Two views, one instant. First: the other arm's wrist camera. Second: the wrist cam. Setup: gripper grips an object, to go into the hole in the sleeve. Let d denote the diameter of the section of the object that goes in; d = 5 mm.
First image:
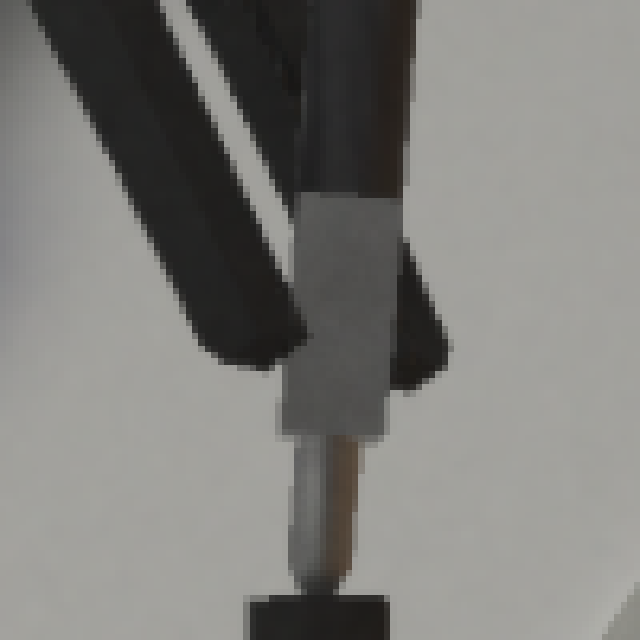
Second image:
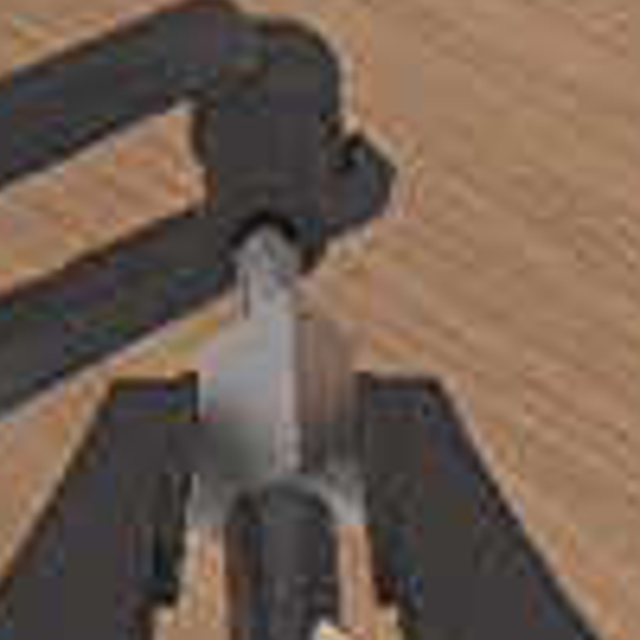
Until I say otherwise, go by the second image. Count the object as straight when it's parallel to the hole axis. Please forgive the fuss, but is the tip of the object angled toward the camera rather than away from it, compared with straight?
Yes

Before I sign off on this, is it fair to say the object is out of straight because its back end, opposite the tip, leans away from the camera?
Yes

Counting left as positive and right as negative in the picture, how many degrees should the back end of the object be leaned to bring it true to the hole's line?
1.9°

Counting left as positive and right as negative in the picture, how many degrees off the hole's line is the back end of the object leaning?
-1.9°
